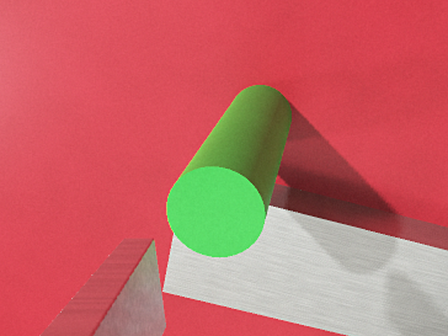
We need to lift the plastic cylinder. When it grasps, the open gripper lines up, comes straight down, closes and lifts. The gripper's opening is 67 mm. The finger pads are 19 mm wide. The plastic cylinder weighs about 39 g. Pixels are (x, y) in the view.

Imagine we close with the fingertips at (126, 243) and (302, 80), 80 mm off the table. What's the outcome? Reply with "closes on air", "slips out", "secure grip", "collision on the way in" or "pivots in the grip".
secure grip
